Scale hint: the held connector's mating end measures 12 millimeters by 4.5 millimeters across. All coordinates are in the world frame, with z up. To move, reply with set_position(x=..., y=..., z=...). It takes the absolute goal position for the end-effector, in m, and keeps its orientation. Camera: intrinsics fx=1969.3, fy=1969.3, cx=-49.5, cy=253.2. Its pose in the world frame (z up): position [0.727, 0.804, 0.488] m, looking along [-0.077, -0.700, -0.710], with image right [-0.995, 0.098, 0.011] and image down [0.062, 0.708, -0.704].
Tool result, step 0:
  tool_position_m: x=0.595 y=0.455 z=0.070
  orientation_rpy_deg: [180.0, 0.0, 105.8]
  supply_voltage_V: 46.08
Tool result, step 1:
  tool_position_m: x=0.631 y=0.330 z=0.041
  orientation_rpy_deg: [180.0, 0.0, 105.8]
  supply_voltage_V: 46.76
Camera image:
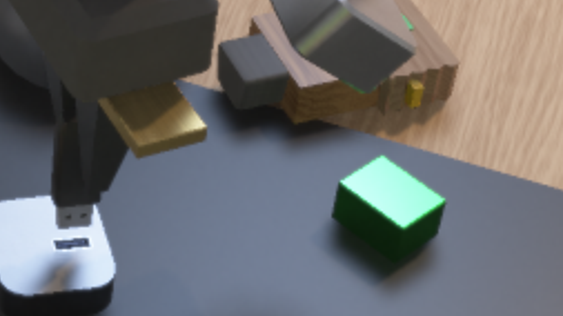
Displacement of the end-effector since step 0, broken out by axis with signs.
x=0.036 y=-0.125 z=-0.029

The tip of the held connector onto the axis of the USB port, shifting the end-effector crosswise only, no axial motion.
set_position(x=0.631, y=0.330, z=0.041)

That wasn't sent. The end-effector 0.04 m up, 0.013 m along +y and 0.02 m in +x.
set_position(x=0.651, y=0.343, z=0.081)
